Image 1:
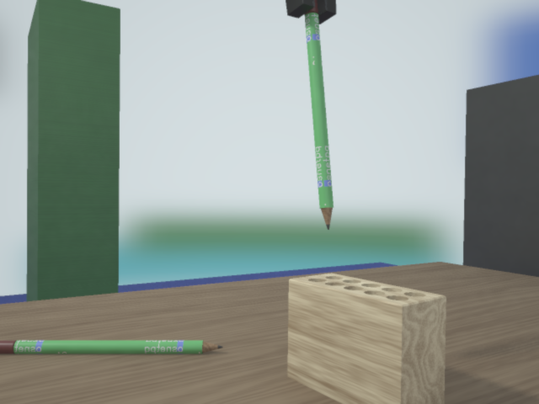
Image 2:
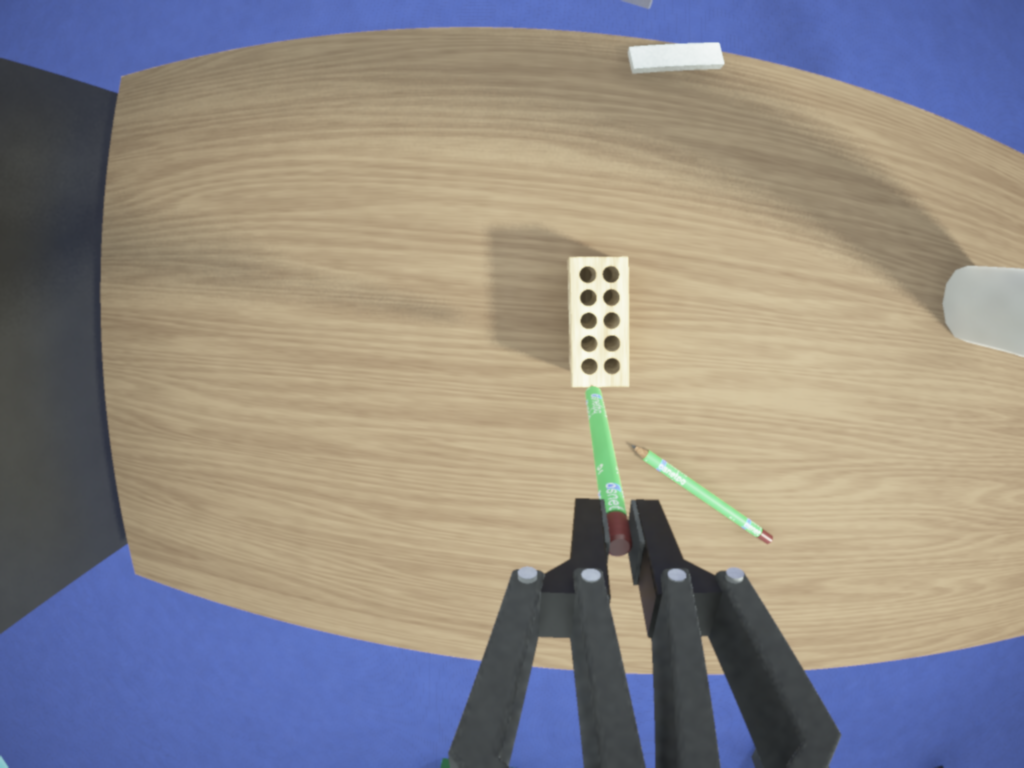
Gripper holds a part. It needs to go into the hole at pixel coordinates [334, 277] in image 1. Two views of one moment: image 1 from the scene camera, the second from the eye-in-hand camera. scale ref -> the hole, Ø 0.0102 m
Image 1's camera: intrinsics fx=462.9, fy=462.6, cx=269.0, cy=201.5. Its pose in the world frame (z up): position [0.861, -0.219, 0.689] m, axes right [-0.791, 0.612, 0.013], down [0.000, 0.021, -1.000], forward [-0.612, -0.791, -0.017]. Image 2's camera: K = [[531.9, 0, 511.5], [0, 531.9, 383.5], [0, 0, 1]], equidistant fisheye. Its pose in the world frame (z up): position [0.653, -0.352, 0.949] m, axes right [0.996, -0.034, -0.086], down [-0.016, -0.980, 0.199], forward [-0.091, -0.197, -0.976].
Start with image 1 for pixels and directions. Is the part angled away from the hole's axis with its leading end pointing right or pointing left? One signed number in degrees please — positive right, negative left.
5.4
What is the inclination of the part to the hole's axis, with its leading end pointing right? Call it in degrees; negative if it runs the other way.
5.4
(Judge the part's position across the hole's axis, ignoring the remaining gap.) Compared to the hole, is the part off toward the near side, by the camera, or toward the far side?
Toward the far side, 4 mm.
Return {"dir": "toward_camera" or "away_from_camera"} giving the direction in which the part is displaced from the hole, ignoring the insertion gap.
{"dir": "away_from_camera"}
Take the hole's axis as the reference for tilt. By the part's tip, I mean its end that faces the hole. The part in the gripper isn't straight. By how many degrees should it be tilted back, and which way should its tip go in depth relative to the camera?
5.3°, tip away from the camera
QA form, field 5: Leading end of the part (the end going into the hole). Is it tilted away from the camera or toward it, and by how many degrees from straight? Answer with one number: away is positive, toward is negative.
-5.3°
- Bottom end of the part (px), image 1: x=328, y=229
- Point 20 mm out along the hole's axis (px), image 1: x=334, y=242
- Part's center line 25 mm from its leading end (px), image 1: x=325, y=187
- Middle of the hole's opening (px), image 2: x=589, y=366
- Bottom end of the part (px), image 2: x=591, y=385
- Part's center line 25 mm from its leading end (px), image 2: x=594, y=402
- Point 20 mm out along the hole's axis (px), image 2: x=591, y=372
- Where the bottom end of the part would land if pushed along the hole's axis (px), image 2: x=588, y=375
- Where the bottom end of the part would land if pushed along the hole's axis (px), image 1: x=327, y=276
